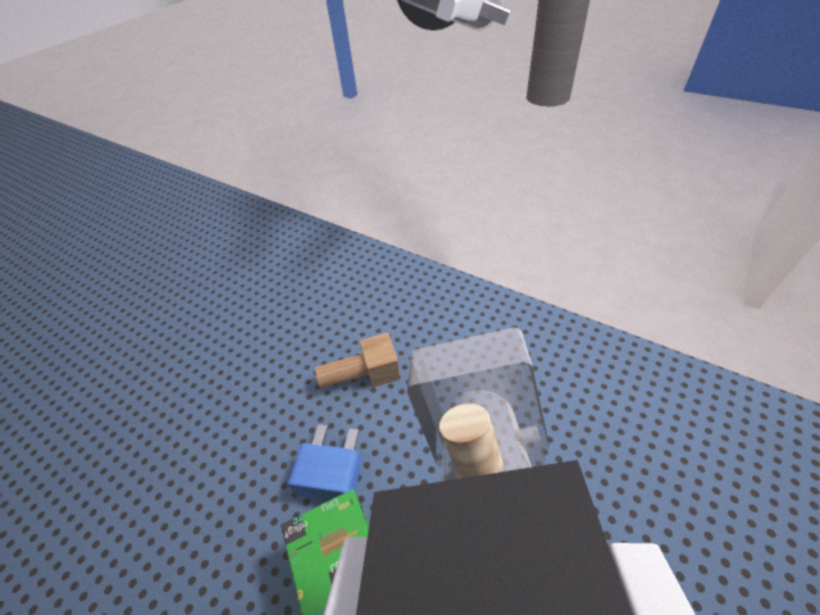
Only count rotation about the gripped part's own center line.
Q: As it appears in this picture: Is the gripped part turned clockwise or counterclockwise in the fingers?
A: Counterclockwise
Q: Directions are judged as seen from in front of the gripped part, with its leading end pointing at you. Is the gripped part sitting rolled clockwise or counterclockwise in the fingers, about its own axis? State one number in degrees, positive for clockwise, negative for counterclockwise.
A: 14.5
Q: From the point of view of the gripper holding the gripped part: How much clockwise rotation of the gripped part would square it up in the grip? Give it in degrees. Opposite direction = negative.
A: 14.5
